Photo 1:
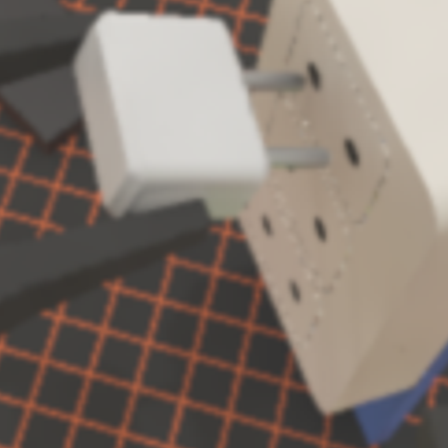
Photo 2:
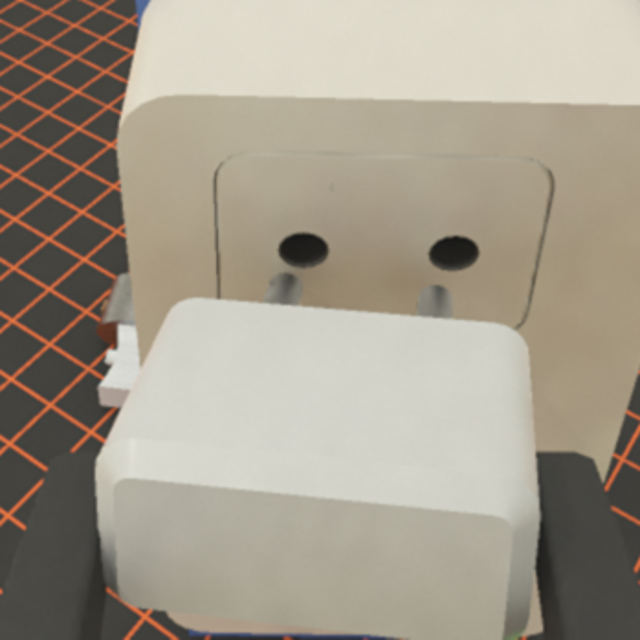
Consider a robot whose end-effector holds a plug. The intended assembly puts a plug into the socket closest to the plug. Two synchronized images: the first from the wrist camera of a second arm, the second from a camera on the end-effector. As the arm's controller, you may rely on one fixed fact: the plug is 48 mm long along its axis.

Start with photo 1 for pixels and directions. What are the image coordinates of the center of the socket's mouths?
(332, 113)

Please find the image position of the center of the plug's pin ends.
(313, 119)

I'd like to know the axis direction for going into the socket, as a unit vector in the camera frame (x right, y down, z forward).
[0.95, -0.24, 0.19]

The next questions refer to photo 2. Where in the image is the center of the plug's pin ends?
(360, 291)

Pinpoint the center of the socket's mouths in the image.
(378, 252)

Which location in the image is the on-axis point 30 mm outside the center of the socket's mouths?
(389, 458)

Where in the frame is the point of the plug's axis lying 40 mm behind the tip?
(319, 503)

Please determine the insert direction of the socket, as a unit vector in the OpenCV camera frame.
[0.00, -0.62, 0.78]

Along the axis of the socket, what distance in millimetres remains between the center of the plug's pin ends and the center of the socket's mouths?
2.5 mm

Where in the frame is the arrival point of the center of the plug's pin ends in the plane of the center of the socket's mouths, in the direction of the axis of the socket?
(360, 277)

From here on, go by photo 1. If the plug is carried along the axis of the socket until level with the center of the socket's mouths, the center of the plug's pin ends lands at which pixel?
(324, 116)

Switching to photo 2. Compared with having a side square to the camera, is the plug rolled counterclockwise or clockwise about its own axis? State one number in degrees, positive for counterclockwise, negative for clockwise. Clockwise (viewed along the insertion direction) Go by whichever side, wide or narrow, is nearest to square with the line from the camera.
8

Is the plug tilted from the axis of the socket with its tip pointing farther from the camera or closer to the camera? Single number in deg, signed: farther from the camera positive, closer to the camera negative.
19

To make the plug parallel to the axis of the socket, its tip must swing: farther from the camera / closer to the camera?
Closer

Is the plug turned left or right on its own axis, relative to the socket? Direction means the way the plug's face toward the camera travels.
Left

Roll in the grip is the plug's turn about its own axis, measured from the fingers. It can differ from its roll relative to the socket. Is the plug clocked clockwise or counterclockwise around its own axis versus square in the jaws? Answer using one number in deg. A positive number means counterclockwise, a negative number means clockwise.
-1

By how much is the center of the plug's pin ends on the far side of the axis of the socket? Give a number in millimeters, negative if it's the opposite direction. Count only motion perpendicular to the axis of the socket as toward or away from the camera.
4.5

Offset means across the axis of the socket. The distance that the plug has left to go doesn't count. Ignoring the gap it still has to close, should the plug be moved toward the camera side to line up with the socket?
Yes

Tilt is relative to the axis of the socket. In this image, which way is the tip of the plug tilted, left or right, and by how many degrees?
Right, 6 degrees

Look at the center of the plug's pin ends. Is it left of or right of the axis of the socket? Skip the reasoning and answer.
Left
